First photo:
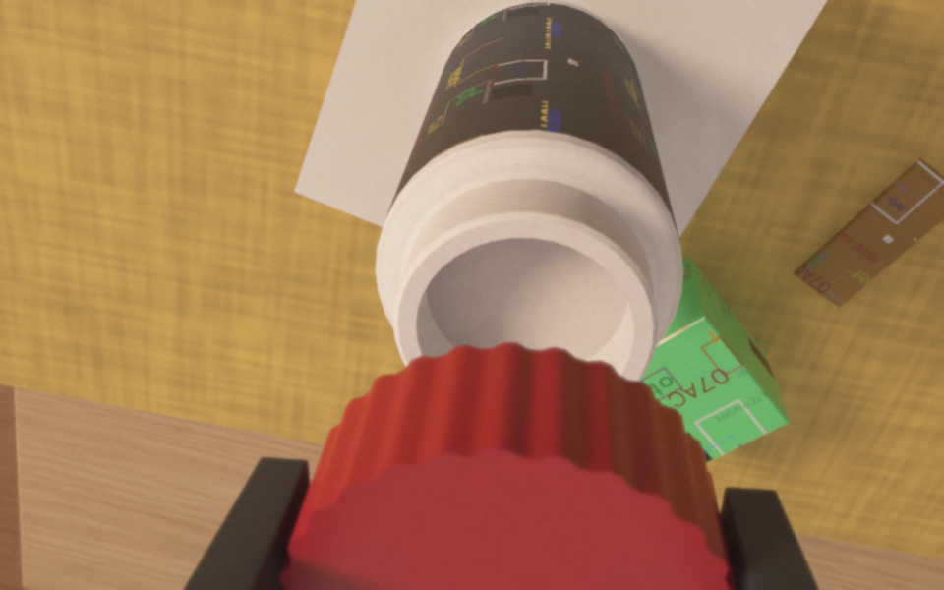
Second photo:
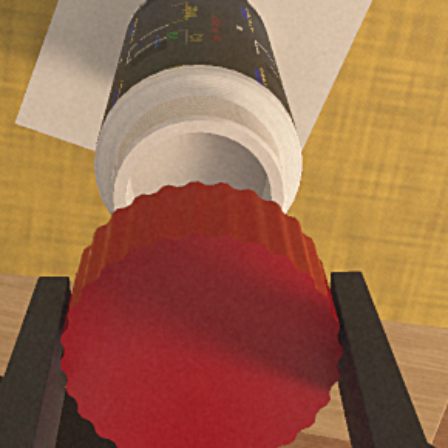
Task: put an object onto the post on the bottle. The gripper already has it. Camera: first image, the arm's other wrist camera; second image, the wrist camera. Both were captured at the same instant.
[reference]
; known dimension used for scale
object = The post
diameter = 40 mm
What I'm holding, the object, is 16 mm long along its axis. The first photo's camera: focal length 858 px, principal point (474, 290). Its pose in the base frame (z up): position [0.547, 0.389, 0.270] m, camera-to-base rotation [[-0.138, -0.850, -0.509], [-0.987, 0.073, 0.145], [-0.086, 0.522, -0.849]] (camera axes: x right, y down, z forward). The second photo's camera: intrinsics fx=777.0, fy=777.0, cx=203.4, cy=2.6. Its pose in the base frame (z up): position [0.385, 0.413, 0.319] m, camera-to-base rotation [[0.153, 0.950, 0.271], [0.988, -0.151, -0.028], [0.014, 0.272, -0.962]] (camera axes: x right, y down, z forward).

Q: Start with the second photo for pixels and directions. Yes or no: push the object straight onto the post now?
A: Yes. It's lined up and straight, so slide it straight on.
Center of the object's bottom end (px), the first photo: (512, 502)
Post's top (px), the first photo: (523, 333)
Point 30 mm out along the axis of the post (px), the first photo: (514, 474)
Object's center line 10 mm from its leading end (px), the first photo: (507, 571)
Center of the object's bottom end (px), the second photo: (200, 294)
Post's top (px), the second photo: (198, 199)
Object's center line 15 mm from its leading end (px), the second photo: (201, 351)
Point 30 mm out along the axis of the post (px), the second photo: (200, 281)
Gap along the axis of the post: 34 mm
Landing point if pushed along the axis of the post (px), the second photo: (199, 197)
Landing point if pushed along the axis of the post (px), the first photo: (523, 336)
